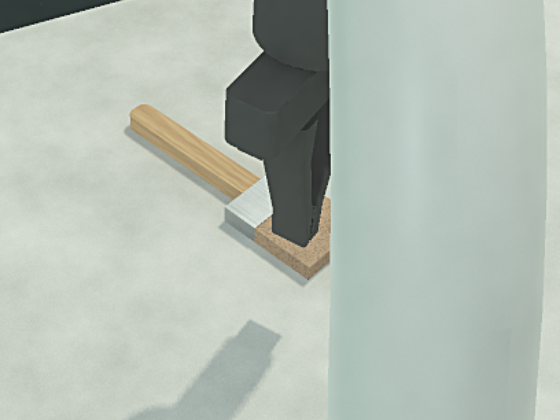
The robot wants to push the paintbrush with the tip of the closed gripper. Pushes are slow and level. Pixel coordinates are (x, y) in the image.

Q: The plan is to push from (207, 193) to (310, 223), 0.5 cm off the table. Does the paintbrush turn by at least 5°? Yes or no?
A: Yes

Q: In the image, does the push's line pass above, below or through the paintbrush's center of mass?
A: Below it

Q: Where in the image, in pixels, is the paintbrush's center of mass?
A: (253, 193)
